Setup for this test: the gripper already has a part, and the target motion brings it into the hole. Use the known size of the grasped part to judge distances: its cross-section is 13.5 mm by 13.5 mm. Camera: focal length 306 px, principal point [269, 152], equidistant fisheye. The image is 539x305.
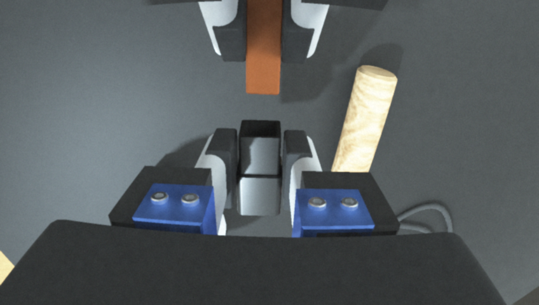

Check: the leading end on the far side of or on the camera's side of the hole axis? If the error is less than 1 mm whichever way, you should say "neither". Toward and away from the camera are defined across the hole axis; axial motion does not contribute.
Far side

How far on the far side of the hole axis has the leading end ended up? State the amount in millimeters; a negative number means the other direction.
+4.4

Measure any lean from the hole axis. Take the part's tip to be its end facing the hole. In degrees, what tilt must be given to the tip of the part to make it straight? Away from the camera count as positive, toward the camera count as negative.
-2.6°

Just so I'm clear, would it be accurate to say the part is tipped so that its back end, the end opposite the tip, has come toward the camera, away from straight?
Yes
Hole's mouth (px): [260, 128]
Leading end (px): [263, 89]
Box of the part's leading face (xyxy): [247, 83, 277, 95]
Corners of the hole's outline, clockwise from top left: [244, 120], [277, 121], [277, 136], [242, 135]
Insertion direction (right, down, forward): [-0.03, 0.86, 0.50]
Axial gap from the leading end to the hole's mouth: 16.5 mm
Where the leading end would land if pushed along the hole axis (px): [262, 124]
